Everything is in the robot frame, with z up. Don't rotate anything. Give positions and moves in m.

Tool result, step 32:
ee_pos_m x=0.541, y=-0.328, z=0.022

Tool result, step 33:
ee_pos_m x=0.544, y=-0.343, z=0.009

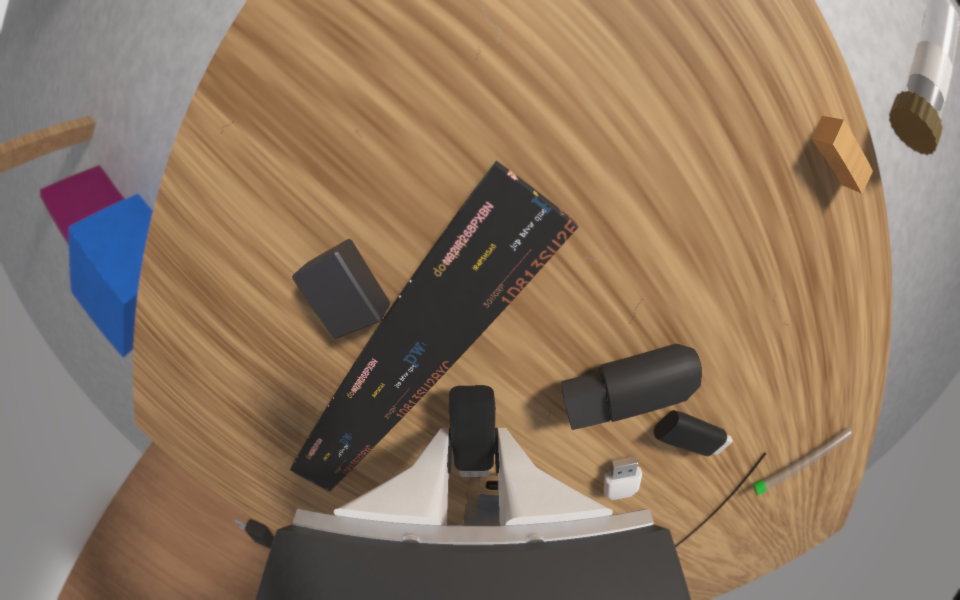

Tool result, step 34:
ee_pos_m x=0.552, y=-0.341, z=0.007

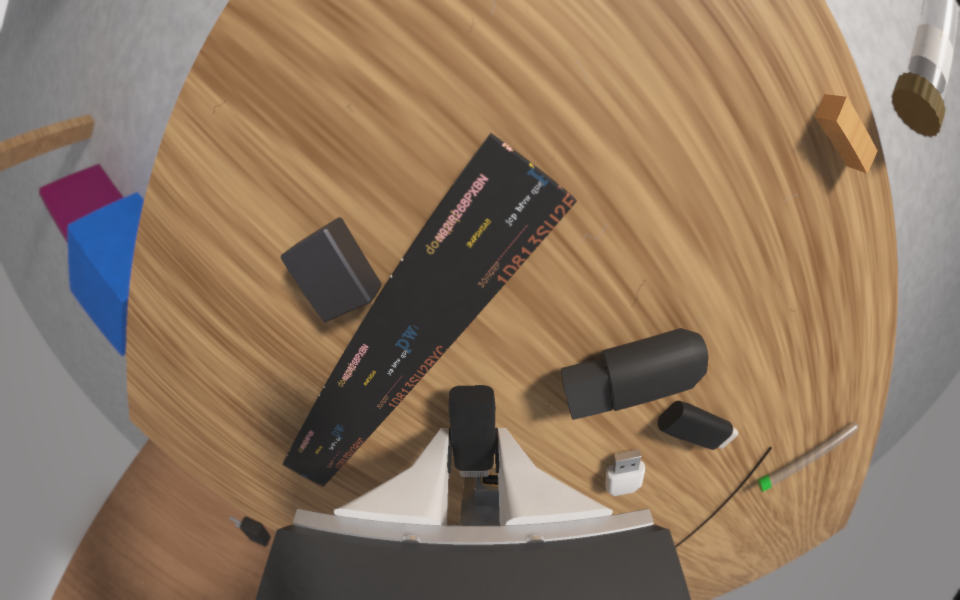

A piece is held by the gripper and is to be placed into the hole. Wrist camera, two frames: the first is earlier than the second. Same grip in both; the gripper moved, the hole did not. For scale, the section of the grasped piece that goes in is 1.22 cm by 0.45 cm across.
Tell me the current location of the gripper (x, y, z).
x=0.552, y=-0.341, z=0.007
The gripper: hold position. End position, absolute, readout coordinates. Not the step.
x=0.552, y=-0.341, z=0.007
